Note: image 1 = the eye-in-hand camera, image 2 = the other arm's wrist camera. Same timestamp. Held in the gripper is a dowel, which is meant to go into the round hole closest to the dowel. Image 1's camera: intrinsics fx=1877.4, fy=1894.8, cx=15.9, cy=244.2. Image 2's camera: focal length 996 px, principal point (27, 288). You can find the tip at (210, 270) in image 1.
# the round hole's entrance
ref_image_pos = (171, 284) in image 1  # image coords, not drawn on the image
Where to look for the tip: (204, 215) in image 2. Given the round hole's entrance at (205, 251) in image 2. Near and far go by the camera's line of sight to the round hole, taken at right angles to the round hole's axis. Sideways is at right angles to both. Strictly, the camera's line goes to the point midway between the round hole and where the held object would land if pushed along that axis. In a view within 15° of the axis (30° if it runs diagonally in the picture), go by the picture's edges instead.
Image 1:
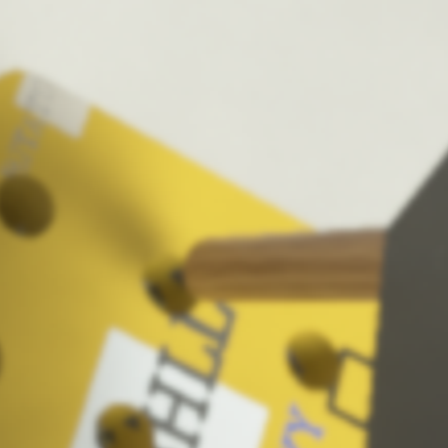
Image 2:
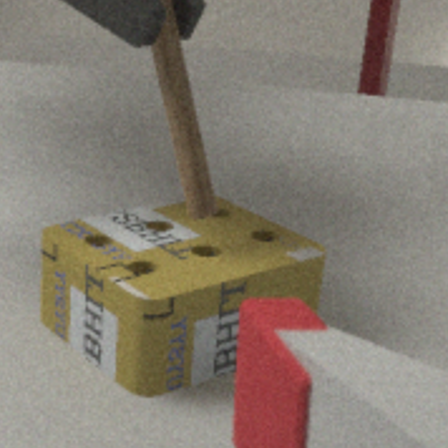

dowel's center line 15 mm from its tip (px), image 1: (283, 267)
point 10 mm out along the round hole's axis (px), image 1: (215, 255)
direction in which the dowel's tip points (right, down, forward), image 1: [-0.41, 0.03, 0.91]
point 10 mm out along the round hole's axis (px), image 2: (208, 214)
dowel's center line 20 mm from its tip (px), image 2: (186, 139)
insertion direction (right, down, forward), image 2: [0.00, 0.90, 0.43]
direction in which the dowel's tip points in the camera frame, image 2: [0.26, 0.94, 0.23]
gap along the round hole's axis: 9.3 mm
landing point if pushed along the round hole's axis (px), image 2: (201, 249)
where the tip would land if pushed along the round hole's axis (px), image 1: (170, 297)

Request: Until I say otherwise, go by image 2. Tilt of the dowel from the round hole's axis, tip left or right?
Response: right

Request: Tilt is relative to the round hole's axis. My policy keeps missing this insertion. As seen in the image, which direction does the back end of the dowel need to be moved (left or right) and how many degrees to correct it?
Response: Right, 17 degrees

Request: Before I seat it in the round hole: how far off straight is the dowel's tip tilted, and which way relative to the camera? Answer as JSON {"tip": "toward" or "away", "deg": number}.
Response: {"tip": "toward", "deg": 9}

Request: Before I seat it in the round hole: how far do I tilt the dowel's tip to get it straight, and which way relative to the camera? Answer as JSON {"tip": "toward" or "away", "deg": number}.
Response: {"tip": "away", "deg": 9}

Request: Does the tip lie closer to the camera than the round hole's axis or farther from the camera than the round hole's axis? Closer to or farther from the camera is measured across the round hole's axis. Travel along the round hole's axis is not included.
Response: farther

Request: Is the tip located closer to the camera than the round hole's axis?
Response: no

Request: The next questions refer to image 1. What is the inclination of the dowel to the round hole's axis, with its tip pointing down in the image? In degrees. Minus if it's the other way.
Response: -15

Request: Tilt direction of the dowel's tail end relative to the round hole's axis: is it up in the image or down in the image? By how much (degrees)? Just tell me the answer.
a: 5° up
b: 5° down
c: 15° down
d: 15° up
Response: c
